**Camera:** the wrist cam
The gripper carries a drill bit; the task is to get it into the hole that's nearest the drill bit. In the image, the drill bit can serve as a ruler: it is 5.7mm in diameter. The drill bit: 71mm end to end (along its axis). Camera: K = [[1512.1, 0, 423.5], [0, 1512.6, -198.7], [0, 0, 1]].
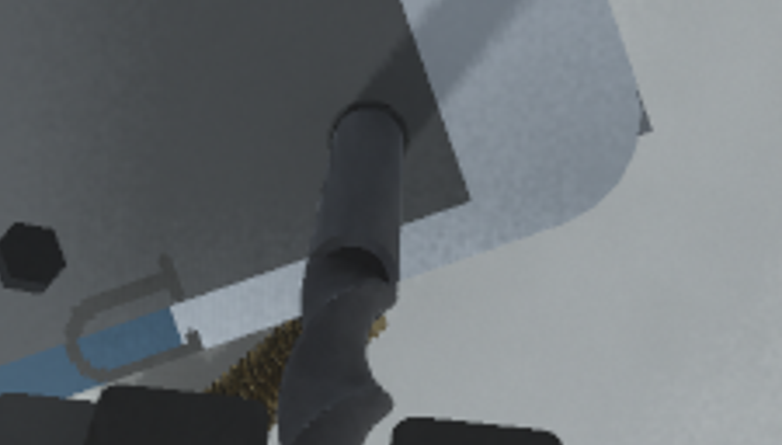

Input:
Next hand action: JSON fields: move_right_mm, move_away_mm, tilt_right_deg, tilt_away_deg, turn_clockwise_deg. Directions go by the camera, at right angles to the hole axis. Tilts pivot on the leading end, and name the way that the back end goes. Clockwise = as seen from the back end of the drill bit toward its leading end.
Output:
{"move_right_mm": 0.0, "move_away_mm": 0.1, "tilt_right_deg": 0, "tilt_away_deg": 0, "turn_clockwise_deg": 0}
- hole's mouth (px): (368, 139)
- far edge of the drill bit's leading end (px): (365, 169)
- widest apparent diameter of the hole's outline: 73 px
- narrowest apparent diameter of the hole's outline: 72 px
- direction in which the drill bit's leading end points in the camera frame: [0.00, -0.04, 1.00]
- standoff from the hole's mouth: 1.1 mm
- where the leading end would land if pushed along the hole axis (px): (368, 138)
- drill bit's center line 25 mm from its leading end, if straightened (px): (357, 247)
